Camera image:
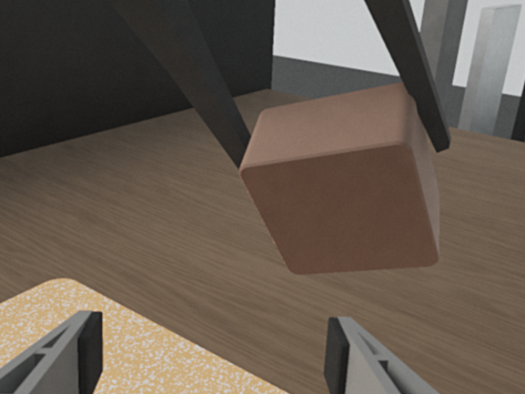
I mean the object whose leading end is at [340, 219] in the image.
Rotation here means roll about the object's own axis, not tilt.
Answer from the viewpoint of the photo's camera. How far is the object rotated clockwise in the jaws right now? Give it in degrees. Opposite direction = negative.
15
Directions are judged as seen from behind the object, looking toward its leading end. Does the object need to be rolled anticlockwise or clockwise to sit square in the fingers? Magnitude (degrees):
Clockwise, 15°
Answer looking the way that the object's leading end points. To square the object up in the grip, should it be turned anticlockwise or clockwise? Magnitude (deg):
Clockwise, 15°
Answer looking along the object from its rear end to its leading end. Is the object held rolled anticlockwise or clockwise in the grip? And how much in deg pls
Anticlockwise, 15°
